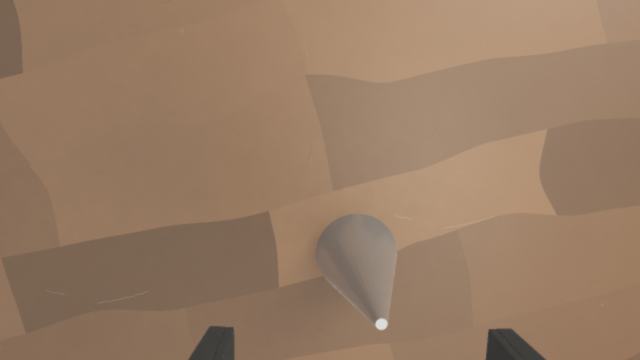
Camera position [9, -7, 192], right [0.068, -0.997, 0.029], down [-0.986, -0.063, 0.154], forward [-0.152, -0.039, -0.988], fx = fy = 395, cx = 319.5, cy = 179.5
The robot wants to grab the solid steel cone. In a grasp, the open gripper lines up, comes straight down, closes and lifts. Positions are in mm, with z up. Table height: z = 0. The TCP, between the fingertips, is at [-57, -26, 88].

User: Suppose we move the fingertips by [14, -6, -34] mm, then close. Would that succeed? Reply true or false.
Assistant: false
